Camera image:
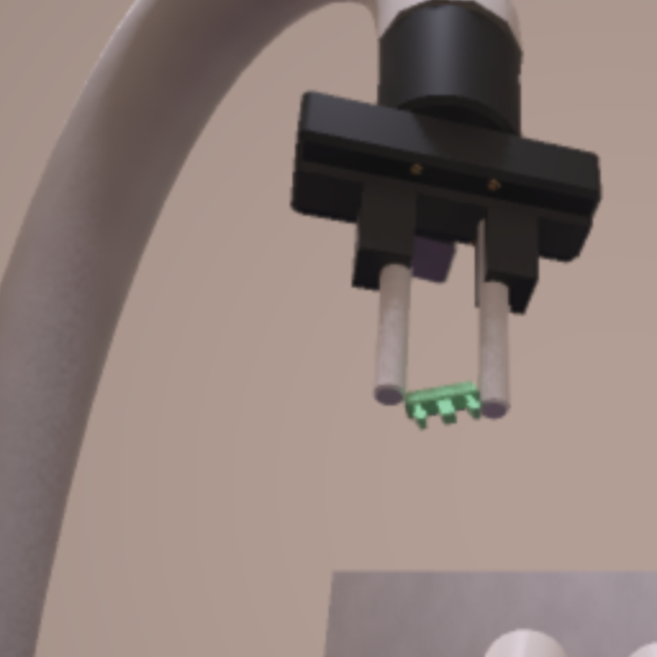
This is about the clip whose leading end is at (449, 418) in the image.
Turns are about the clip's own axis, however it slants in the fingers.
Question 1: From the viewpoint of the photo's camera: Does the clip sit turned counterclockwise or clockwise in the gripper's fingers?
counterclockwise
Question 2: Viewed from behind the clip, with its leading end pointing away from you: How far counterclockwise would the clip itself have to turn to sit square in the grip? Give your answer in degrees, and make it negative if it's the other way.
18.4
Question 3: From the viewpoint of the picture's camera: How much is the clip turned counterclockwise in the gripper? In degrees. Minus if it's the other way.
18.4
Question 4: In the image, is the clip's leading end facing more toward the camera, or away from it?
toward
